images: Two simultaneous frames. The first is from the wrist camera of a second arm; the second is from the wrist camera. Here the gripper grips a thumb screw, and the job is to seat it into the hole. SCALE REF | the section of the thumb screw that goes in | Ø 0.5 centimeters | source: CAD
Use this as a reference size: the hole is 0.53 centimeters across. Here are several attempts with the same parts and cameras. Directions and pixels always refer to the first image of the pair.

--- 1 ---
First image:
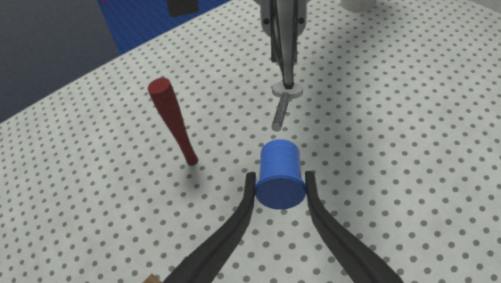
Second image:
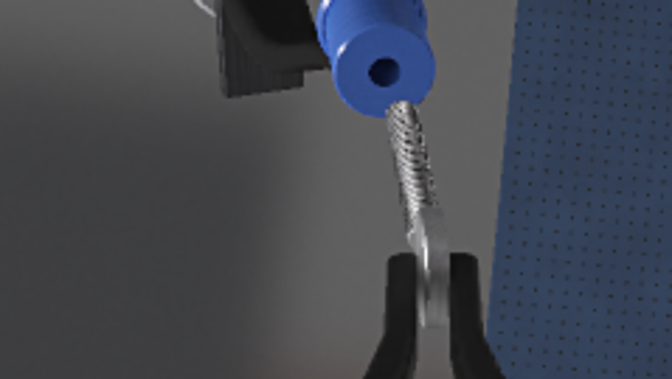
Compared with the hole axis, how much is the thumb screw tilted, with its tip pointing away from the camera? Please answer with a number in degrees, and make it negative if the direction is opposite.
1
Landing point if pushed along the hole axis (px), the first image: (276, 154)

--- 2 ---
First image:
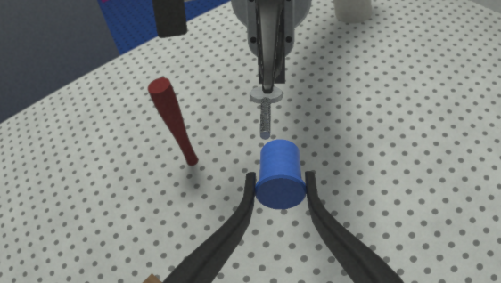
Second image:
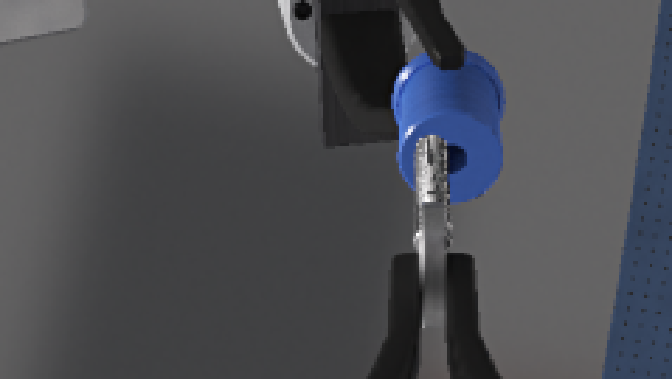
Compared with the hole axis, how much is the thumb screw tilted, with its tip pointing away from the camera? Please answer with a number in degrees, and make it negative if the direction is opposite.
0
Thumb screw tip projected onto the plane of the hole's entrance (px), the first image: (264, 148)

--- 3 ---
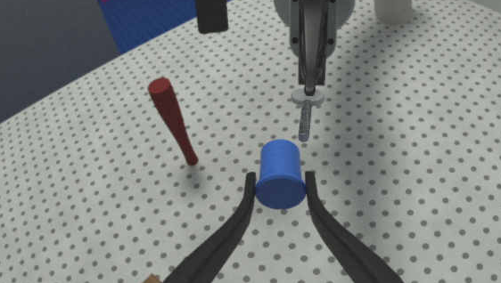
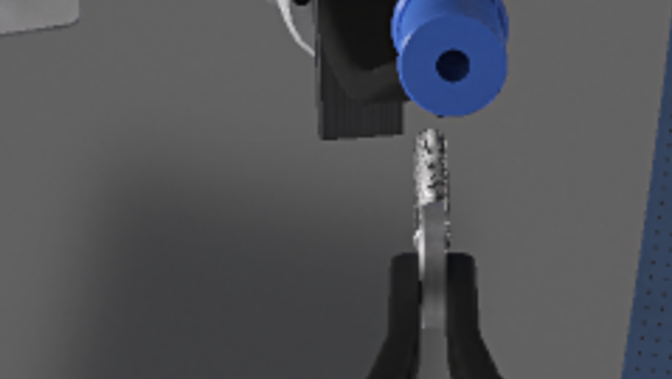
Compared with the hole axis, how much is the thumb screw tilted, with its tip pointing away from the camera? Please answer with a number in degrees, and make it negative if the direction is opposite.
-1
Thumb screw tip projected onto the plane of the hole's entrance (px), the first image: (304, 146)

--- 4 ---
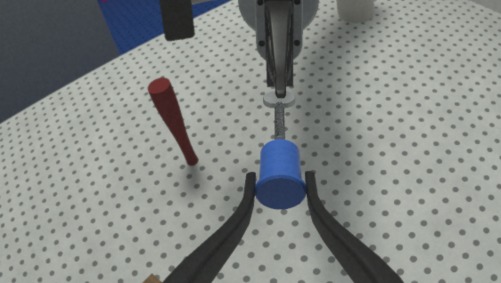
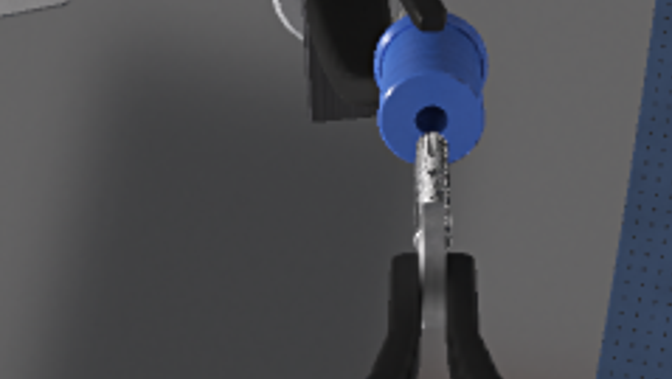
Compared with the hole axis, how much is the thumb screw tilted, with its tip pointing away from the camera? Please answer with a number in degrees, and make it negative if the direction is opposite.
0
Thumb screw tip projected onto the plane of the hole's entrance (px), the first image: (280, 153)

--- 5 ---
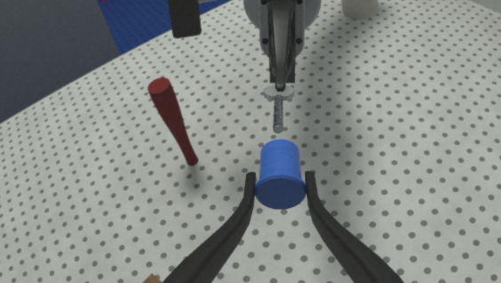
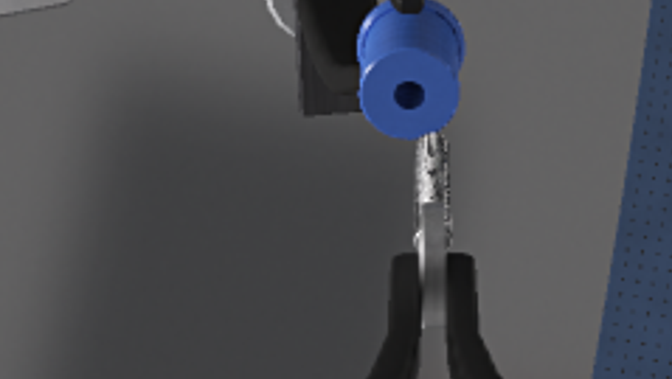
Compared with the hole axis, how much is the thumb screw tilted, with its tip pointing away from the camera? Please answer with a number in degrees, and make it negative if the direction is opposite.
0
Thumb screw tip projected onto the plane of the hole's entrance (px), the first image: (278, 160)

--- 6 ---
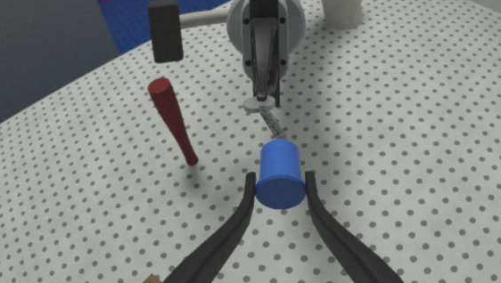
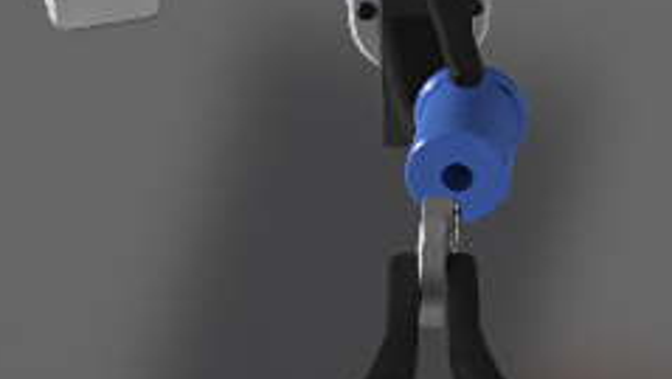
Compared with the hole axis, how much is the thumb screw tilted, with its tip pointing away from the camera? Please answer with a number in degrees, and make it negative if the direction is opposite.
-4
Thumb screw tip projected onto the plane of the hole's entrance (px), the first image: (282, 152)
